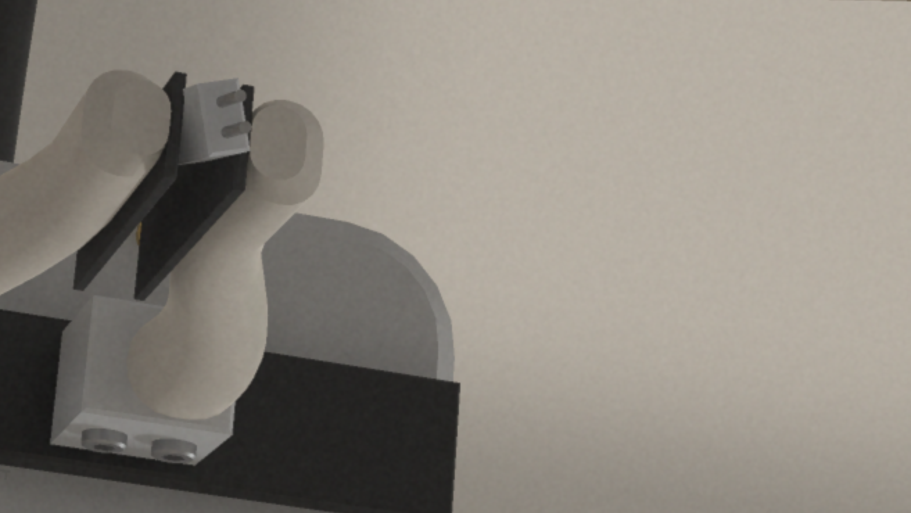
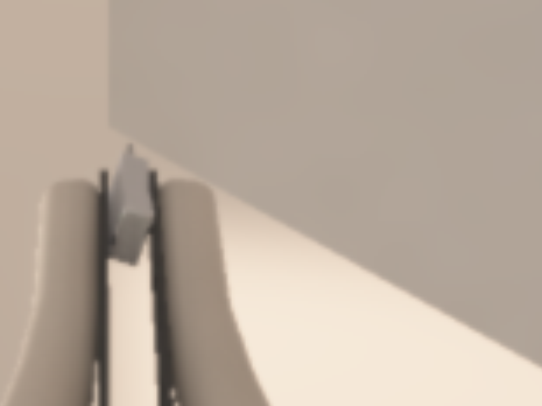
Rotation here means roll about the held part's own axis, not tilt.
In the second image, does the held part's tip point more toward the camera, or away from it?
away
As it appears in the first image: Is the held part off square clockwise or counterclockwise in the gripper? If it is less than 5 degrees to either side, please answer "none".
counterclockwise
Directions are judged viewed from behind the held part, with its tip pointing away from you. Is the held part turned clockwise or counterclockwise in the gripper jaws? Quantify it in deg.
clockwise, 18 degrees
